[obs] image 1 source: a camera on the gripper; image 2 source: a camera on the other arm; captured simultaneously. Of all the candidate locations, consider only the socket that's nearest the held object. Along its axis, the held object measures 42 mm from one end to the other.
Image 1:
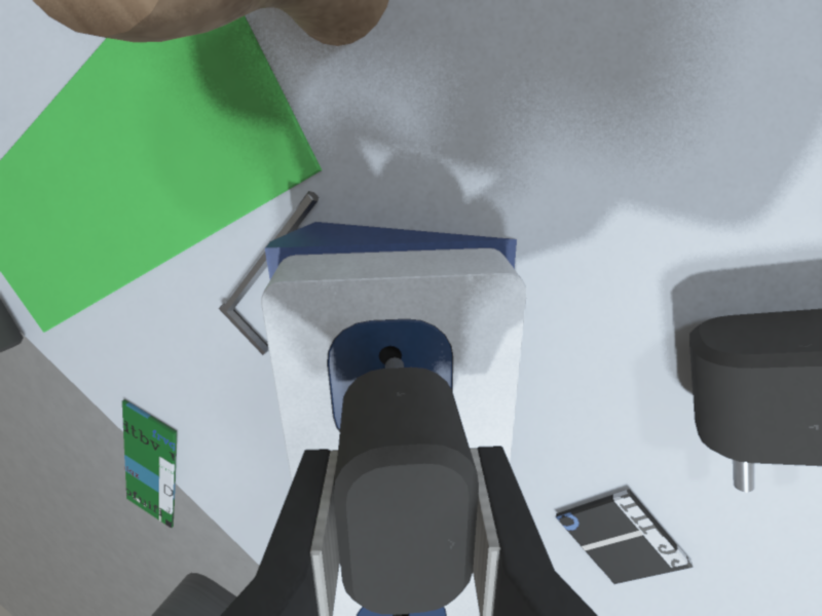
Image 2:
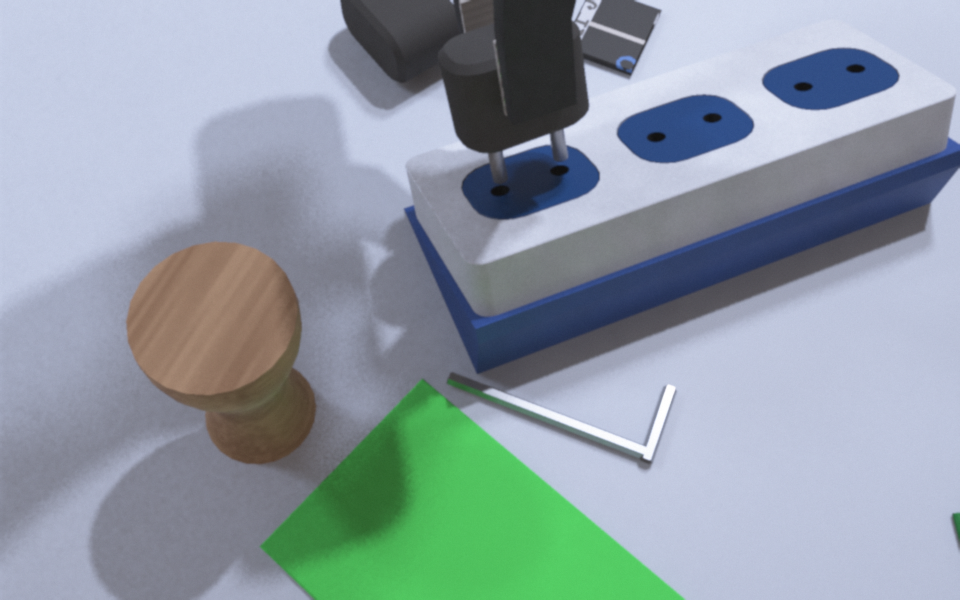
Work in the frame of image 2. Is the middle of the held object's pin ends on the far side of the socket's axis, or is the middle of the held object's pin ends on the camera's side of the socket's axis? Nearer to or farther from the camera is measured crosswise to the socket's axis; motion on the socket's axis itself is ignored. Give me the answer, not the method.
Far side
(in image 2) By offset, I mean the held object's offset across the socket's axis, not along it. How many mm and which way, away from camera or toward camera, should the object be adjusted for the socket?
1.0 mm toward the camera.
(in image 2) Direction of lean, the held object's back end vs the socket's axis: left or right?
Left
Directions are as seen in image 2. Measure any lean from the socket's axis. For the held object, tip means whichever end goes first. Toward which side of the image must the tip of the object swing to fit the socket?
Left
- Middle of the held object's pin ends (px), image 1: (395, 398)
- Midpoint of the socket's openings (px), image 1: (391, 388)
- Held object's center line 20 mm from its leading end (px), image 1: (400, 452)
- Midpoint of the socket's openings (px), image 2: (529, 180)
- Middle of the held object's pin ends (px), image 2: (531, 169)
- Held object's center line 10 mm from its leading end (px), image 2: (525, 140)
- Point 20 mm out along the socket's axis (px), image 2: (522, 121)
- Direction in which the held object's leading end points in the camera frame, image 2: [0.18, 0.75, 0.64]
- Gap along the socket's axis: 2.9 mm
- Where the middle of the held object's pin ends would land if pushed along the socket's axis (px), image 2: (532, 178)
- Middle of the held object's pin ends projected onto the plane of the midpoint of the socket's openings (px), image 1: (394, 391)
